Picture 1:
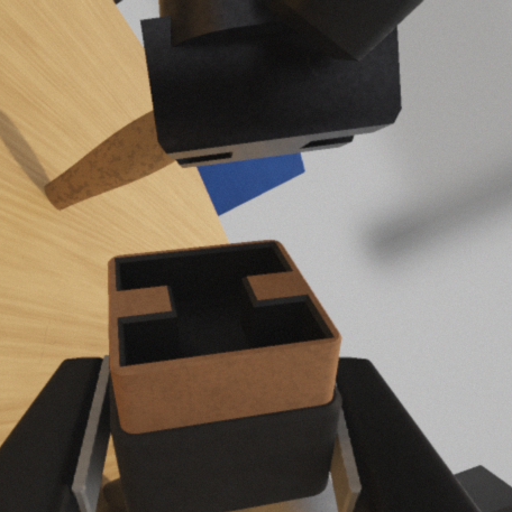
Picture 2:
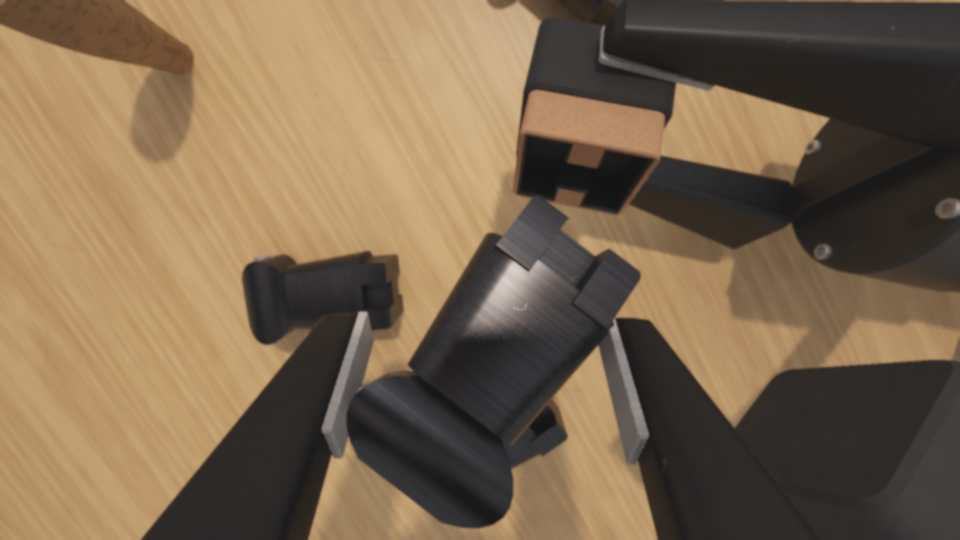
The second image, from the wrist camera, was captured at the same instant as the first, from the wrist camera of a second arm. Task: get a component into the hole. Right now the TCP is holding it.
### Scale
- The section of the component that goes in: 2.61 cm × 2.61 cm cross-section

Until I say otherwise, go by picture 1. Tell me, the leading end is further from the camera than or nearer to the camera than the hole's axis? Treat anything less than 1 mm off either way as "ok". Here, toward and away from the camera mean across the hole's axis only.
further
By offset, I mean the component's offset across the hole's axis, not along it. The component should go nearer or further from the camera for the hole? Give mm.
Nearer, 1 mm.
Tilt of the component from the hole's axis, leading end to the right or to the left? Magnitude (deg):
7° right
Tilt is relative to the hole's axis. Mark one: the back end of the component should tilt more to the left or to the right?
right
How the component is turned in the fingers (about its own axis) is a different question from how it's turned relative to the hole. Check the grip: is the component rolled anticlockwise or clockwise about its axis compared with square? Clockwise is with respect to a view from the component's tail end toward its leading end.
clockwise
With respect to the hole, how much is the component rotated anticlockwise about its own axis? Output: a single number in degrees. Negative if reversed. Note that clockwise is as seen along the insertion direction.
-9
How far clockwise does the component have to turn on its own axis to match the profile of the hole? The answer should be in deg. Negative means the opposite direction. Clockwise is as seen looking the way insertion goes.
-9
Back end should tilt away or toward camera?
toward
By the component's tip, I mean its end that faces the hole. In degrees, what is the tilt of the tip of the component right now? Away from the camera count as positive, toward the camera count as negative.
-23°
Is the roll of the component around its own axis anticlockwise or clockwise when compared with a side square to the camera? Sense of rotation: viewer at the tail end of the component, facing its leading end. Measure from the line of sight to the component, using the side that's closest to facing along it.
anticlockwise
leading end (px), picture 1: (268, 150)
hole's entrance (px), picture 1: (211, 292)
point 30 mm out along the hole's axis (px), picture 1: (205, 87)
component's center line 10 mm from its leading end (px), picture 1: (260, 69)
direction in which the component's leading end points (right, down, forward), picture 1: [0.13, 0.97, 0.20]
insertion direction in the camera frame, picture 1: [0.02, 0.82, 0.57]
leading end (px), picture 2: (570, 247)
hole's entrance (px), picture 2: (576, 178)
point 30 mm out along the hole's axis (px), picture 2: (555, 290)
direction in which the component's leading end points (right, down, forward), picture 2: [0.59, -0.78, 0.20]
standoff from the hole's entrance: 22 mm
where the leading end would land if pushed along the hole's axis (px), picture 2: (585, 162)
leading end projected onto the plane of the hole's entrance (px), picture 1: (262, 288)
